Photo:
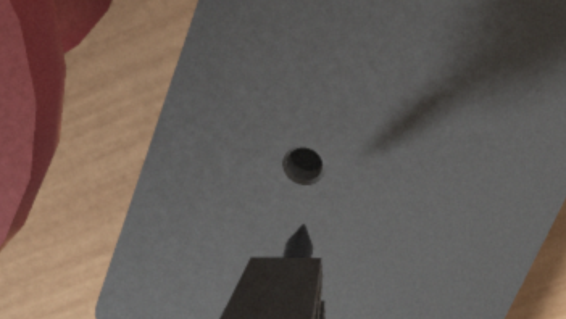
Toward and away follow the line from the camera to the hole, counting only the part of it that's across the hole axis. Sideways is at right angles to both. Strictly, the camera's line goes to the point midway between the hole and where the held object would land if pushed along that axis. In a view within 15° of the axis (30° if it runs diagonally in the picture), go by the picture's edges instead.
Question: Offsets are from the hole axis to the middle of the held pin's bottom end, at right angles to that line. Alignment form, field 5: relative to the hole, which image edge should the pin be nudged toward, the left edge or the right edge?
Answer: Left edge
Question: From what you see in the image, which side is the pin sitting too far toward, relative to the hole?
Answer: The right
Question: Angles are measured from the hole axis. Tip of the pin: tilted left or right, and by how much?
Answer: Left by 3°
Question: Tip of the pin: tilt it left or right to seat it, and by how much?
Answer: Right by 3°
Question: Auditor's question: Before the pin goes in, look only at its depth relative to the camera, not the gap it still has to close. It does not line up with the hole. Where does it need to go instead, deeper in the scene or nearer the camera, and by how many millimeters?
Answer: Nearer the camera, 4.8 mm
